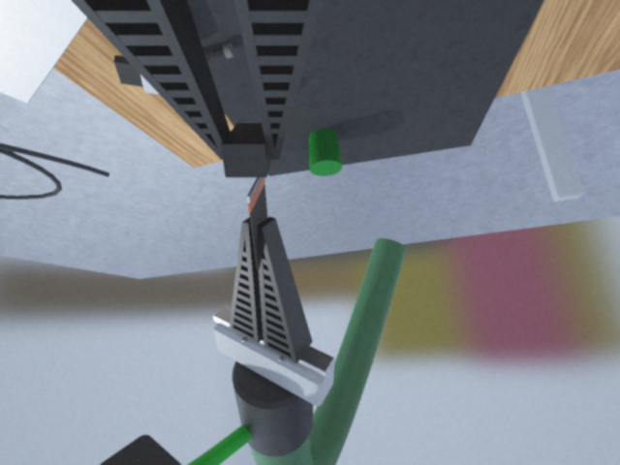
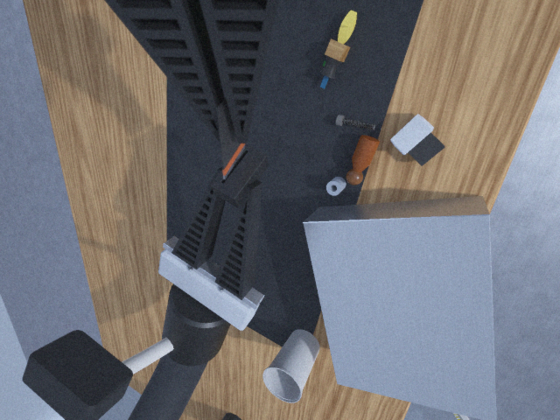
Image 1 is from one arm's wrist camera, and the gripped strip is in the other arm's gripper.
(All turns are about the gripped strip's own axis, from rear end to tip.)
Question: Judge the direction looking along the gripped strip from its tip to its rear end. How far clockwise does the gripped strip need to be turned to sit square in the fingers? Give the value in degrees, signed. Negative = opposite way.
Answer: 20
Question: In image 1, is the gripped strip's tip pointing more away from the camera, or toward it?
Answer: toward
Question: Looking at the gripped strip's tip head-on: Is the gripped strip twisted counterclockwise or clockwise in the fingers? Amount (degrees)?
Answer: counterclockwise, 20 degrees
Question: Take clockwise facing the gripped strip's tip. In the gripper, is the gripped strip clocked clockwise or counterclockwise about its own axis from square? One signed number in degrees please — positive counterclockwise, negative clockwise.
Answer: 20
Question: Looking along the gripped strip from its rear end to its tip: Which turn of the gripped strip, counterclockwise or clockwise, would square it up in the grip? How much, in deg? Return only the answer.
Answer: counterclockwise, 20 degrees
